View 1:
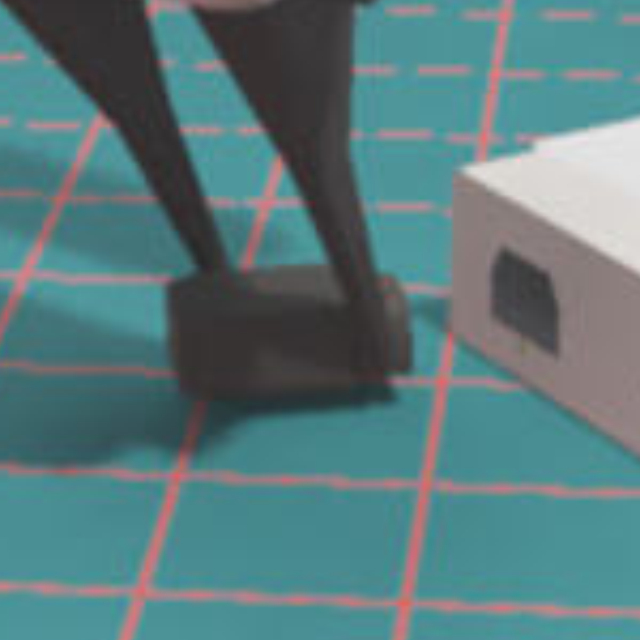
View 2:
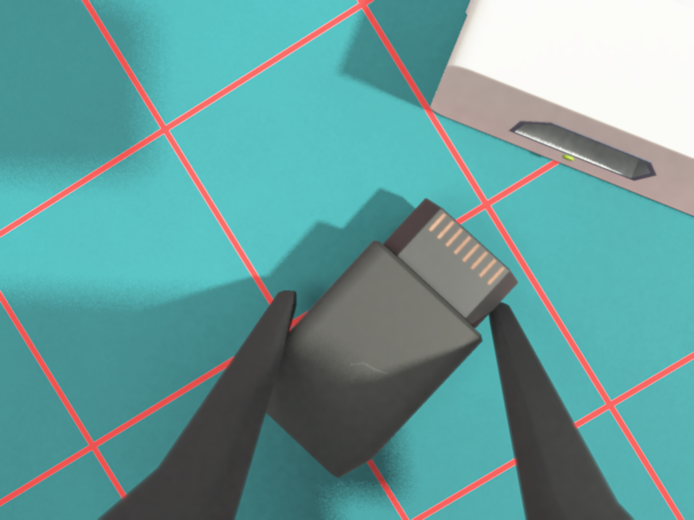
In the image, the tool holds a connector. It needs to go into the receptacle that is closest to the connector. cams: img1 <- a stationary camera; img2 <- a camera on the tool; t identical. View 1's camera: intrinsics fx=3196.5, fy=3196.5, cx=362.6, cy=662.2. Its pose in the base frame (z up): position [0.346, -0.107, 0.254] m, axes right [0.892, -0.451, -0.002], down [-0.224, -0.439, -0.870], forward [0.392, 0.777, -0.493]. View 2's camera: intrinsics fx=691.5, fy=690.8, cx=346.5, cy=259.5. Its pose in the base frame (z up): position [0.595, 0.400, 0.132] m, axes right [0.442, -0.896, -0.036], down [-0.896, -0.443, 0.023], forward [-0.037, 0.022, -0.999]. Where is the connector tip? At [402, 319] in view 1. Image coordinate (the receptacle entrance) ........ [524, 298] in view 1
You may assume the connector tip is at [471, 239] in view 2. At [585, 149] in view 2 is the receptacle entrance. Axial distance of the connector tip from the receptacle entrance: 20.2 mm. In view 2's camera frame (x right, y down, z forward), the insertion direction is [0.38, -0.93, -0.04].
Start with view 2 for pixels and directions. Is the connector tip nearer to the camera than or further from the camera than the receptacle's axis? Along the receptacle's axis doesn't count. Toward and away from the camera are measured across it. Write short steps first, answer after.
View 2: tip at [471, 239], receptacle at [585, 149]
View 1: tip at [402, 319], receptacle at [524, 298]
Let g be the gap along the axis, d the offset away from view 2's camera, and s the offset to the right in view 2
s ≈ -11.4 mm
In view 2 it looks 20.0 mm out along the axis: 0.97 g + 0.23 d + 0.01 s = 20.0
In view 1 it looks -1.6 mm across the axis (down is positive): 0.96 d + 0.29 s = -1.6
Solving: g = 20.3 mm, d = 1.8 mm
=> Further
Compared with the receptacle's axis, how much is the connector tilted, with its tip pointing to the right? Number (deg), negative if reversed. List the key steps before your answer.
Tip at [471, 239]
30 mm back along its center line: [351, 368]
If it were straight, that would be at [404, 402]
The difference has a component of 60.6 px to the left
At about 5.86 px/mm, that's 60.6 / 5.86 = 10.3 mm
Its tail end leans asin(10.3 / 30) = 20° that way, so its tip points to the right
=> 20
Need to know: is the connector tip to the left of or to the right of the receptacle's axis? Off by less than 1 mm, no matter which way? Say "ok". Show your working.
Tip at [471, 239], receptacle at [585, 149]
Gap along the axis ≈ 20.2 mm
Pushed straight in, it lands at [517, 128]
Its miss has a component of 70.8 px to the left
Scale that way ≈ 6.18 px/mm
Offset = 70.8 / 6.18 = 11.5 mm
=> Left
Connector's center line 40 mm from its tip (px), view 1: [191, 336]
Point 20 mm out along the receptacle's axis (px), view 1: [434, 320]
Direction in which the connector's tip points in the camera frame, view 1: [0.98, -0.09, 0.16]
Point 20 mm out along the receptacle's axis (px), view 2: [537, 263]
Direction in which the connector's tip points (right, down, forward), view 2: [0.68, -0.74, -0.04]
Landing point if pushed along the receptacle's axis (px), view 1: [492, 298]
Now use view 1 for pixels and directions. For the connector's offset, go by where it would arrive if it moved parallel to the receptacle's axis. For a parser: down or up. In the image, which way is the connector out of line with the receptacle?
up
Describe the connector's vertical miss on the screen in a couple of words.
Too far up
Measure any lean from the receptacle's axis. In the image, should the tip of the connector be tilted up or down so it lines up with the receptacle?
up
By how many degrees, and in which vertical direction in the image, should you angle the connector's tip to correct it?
9° up
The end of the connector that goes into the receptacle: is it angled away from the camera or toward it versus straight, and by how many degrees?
Toward the camera, 18°
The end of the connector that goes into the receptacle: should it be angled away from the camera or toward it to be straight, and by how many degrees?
Away from the camera, 18°
